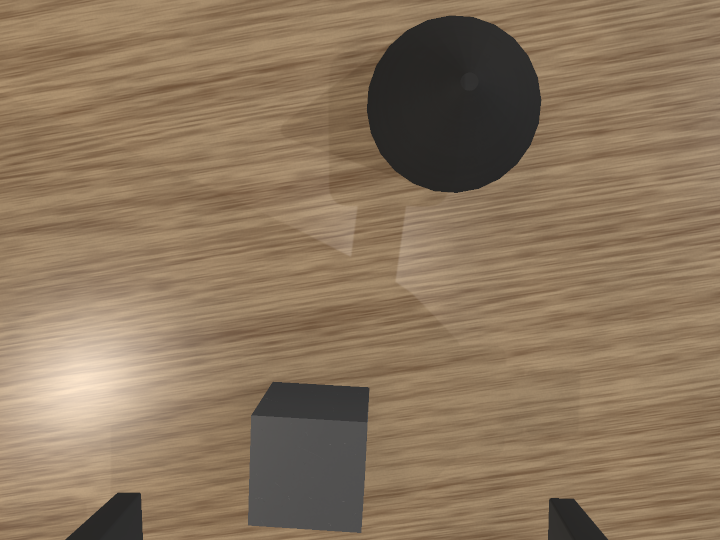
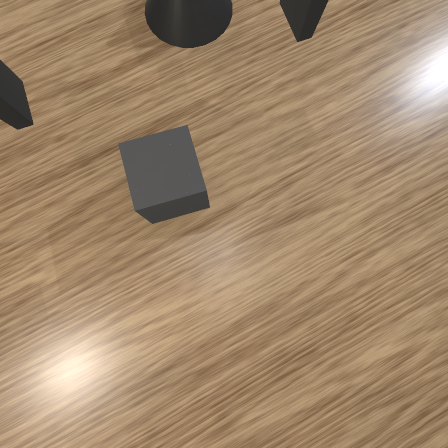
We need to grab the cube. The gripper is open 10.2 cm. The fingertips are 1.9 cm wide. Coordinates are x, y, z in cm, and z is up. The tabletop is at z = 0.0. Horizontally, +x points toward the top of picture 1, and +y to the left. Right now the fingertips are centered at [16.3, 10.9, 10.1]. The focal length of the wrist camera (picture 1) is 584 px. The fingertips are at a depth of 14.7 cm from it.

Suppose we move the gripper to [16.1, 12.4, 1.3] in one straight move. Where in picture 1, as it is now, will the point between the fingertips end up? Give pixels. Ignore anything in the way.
[319, 415]

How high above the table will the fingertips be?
1.3 cm

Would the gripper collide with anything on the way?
No
